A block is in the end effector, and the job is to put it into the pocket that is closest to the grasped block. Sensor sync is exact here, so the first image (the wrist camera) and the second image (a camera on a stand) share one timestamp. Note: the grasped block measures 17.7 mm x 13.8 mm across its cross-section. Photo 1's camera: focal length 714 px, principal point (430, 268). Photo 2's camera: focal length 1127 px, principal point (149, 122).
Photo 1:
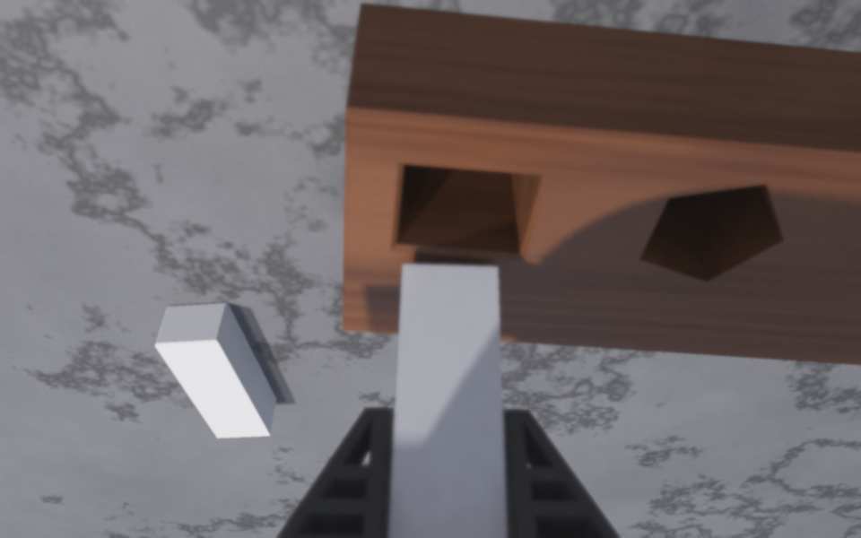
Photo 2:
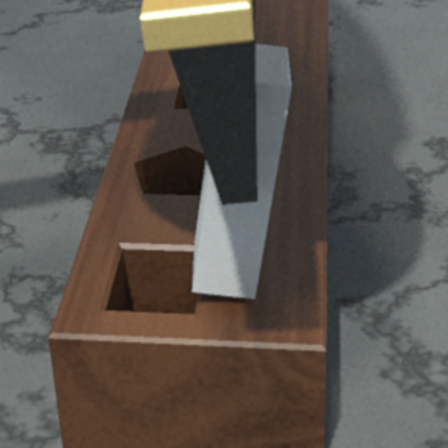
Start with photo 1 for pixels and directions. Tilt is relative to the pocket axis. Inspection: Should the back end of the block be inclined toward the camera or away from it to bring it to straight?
The back end should be inclined 9° toward the camera.

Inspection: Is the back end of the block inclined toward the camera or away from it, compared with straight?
The back end is inclined 9° away from the camera.

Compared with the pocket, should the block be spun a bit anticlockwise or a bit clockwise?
clockwise

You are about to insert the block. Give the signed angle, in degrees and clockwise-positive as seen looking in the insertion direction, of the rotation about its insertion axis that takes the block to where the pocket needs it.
+5°

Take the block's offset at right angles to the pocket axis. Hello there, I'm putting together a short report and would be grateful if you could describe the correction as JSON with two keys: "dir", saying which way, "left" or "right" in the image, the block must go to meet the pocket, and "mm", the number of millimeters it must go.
{"dir": "right", "mm": 3.5}

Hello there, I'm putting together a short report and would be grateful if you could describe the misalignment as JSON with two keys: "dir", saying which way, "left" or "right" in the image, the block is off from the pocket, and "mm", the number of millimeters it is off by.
{"dir": "left", "mm": 3.5}

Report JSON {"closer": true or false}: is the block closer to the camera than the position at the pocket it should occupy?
{"closer": false}

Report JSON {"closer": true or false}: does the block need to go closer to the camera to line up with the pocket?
{"closer": true}

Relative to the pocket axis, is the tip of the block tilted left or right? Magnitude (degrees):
right, 1°

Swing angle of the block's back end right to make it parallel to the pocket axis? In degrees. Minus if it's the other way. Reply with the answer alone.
1
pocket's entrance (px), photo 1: (465, 215)
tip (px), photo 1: (448, 283)
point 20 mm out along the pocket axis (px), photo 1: (468, 301)
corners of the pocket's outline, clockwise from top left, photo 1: (403, 167), (543, 179), (520, 257), (396, 247)
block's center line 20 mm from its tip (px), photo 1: (447, 377)
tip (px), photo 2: (223, 272)
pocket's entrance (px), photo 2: (156, 277)
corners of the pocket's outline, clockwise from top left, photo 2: (121, 245), (204, 248), (194, 311), (104, 307)
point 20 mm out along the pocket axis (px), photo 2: (151, 204)
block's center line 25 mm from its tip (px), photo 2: (237, 179)
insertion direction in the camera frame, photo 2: [0.06, 0.87, 0.48]
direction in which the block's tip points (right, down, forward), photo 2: [-0.09, 0.86, 0.50]
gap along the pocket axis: 3.0 mm
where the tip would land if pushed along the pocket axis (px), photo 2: (223, 283)
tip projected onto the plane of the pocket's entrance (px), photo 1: (448, 271)
